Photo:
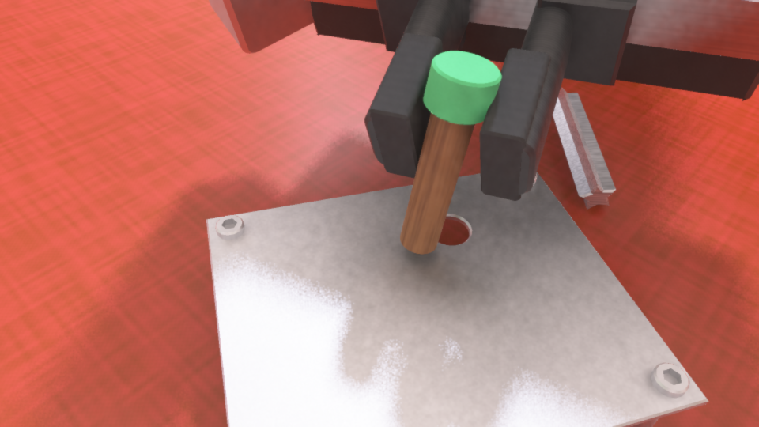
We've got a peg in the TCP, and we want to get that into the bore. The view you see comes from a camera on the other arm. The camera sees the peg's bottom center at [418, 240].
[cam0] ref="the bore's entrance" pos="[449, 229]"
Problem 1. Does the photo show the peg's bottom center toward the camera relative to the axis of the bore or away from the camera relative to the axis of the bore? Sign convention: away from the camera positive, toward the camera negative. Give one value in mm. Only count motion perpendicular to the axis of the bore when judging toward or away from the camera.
-8

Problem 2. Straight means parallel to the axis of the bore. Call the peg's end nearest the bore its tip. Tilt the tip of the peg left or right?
Right

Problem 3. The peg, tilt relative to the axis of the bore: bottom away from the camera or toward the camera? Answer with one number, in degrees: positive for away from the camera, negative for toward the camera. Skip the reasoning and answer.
-4

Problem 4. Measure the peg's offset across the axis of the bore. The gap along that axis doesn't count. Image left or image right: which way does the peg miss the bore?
Image left
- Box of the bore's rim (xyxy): [429, 214, 470, 244]
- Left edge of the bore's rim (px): [429, 226]
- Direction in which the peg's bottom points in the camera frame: [-0.16, 0.75, 0.65]
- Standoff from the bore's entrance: 3 mm
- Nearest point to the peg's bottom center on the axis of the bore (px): [451, 221]
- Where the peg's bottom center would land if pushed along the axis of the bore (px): [417, 248]
